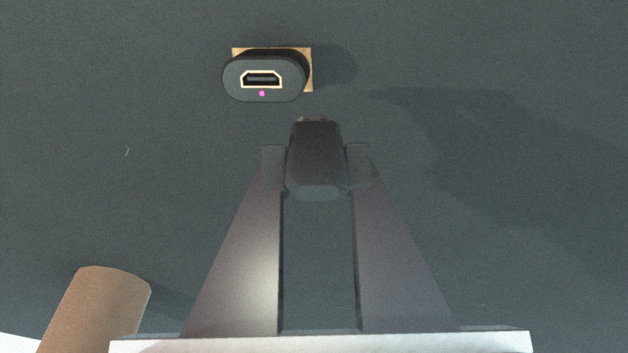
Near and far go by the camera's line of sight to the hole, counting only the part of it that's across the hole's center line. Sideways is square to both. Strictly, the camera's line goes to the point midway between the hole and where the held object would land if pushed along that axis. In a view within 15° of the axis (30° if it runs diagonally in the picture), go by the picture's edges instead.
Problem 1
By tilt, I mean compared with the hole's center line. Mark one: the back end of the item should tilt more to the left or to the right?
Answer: left

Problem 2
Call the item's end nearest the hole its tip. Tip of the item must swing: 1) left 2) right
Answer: 2

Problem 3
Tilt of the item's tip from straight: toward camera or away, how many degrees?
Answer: Toward, 3°

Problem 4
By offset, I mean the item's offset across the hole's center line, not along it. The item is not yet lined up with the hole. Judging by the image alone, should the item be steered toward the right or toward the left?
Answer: Toward the left

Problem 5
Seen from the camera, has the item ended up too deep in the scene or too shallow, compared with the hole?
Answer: Too deep
